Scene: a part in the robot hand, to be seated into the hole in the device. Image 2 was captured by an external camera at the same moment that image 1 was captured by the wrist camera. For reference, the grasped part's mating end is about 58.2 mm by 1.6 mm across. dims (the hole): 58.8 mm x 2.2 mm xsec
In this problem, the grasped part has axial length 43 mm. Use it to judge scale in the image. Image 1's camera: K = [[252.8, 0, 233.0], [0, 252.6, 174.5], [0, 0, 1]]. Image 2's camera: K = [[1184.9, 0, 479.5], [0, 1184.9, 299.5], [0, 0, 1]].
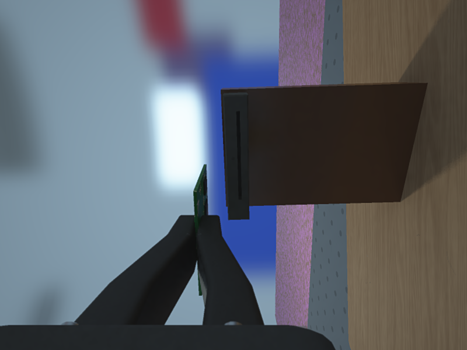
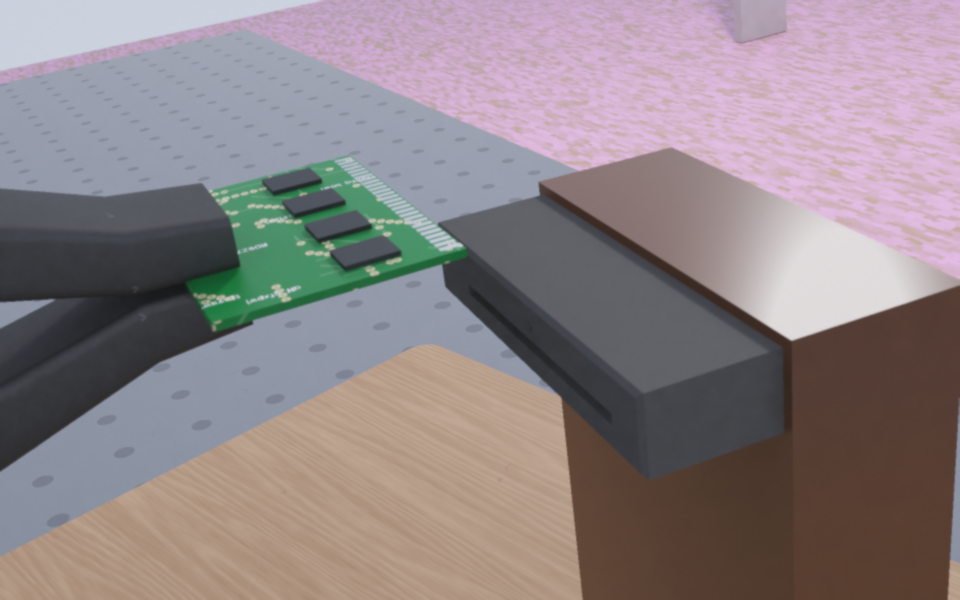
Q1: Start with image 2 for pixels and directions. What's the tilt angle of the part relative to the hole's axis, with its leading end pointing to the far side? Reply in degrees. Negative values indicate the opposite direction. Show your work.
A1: If it were straight, the part would be seen about 75° from end-on
It's seen about 73° from end-on
Its rear end leans 75 - 73 = 2° to the near side, so its leading end points to the far side
Answer: 2
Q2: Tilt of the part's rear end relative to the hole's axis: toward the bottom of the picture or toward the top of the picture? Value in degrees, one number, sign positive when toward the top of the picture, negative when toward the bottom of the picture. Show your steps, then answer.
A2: Leading end at (402, 200)
30 mm back along its center line: (247, 242)
If it were straight, that would be at (245, 240)
The difference has a component of 3.2 px toward the bottom of the picture
At about 5.63 px/mm, that's 3.2 / 5.63 = 0.6 mm
Its rear end leans asin(0.6 / 30) = 1° that way, so its leading end points toward the top of the picture
Answer: -1
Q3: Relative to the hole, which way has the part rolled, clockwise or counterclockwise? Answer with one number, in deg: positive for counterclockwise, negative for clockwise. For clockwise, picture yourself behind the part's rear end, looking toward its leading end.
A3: -2
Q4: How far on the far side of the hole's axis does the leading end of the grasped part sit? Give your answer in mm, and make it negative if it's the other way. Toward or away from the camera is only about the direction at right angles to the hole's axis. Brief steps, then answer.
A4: Image 2: leading end at (402, 200), hole at (531, 346)
Image 1: leading end at (206, 207), hole at (239, 158)
Let g be the gap along the axis, d the offset away from image 2's camera, and s the offset downward in image 2
s ≈ -31.7 mm
In image 2 it looks 15.0 mm out along the axis: 0.94 g + 0.33 d + 0.03 s = 15.0
In image 1 it looks 30.0 mm out along the axis: 0.3 g + 0.88 d - 0.36 s = 30.0
Solving: g = 10.9 mm, d = 17.4 mm
Answer: 17.4
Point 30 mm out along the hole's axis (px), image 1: (240, 175)
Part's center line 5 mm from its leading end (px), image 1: (206, 211)
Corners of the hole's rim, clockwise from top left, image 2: (469, 284), (610, 412), (611, 424), (470, 294)
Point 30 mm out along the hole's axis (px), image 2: (370, 395)
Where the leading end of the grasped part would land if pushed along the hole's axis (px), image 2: (455, 186)
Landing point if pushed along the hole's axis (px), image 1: (208, 200)
